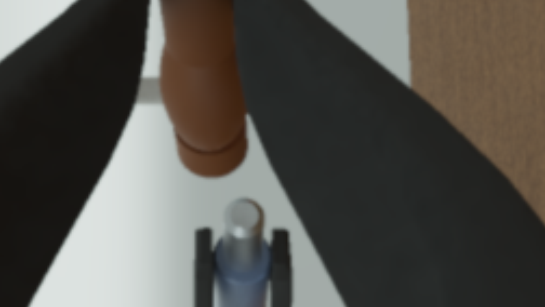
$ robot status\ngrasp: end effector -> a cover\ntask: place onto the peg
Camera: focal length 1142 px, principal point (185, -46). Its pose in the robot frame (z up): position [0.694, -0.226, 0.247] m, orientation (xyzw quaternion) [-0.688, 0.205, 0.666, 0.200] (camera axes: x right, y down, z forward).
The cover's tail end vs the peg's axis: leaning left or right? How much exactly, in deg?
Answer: 3 deg left
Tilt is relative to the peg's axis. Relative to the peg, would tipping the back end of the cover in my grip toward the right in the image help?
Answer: Yes
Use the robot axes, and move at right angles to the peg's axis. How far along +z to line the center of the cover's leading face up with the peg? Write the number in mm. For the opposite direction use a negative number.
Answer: -5.5
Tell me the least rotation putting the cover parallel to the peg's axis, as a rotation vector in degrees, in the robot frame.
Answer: [0, 2, -5]
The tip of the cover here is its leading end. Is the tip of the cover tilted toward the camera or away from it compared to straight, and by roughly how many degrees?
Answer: Toward the camera, 4°
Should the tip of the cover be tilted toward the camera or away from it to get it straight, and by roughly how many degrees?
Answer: Away from the camera, 4°
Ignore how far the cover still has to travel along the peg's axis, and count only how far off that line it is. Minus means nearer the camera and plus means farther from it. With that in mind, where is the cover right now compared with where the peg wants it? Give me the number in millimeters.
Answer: +2.9 mm
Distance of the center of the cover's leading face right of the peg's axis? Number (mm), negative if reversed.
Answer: -5.6
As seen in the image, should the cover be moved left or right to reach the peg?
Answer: Right
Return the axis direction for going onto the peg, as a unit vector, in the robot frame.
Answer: [-1.00, 0.00, -0.05]
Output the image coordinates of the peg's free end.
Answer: (244, 215)
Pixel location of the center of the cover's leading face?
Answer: (212, 146)
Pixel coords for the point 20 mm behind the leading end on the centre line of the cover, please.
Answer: (205, 83)
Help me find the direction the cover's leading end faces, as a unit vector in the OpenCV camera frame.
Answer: [0.07, 0.61, 0.79]
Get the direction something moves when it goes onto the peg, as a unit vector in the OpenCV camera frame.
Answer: [0.03, 0.55, 0.84]
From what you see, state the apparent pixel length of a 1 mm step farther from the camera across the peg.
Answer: 5.3
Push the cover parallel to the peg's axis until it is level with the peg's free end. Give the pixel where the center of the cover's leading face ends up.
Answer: (213, 199)
